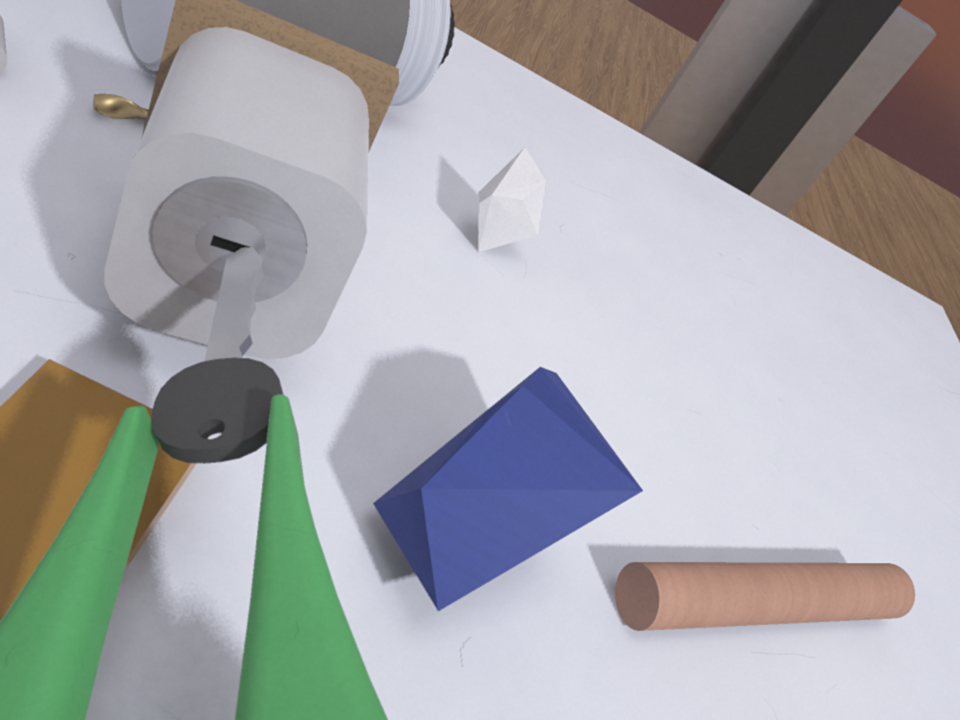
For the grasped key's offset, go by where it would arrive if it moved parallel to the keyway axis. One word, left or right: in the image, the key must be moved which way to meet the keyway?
left
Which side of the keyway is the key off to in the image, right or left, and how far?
Right, 3.3 mm
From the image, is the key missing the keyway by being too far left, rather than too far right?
No
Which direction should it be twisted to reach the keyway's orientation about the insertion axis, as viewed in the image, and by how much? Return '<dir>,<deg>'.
clockwise,27.8
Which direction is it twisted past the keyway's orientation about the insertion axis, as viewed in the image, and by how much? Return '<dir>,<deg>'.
counterclockwise,27.8
